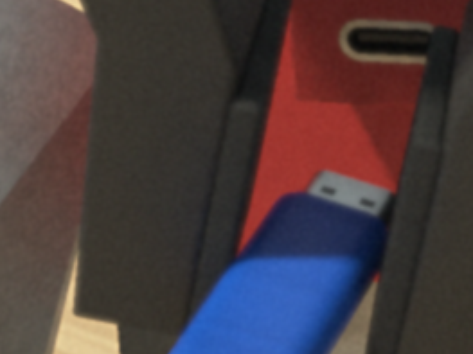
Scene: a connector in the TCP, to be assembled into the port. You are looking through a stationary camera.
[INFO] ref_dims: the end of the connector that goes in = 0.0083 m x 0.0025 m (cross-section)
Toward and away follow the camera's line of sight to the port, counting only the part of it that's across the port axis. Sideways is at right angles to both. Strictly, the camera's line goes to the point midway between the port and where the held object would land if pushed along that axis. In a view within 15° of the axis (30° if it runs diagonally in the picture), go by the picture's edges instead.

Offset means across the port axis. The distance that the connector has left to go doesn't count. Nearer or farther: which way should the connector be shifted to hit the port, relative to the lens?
Nearer
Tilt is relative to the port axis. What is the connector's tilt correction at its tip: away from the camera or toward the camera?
The tip needs 3° away from the camera.
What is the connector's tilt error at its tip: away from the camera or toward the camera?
The tip is off by 3° toward the camera.
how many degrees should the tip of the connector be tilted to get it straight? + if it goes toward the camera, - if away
-3°
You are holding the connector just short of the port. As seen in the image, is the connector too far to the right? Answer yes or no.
Yes
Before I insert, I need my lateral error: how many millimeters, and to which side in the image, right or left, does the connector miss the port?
2.3 mm, right
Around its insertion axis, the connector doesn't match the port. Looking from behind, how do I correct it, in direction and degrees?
Counter-clockwise by 13°
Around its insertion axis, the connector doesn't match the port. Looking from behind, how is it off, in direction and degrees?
Clockwise by 13°
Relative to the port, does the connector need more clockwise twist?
No.
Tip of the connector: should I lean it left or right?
Left.
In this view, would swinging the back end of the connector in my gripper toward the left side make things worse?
Yes
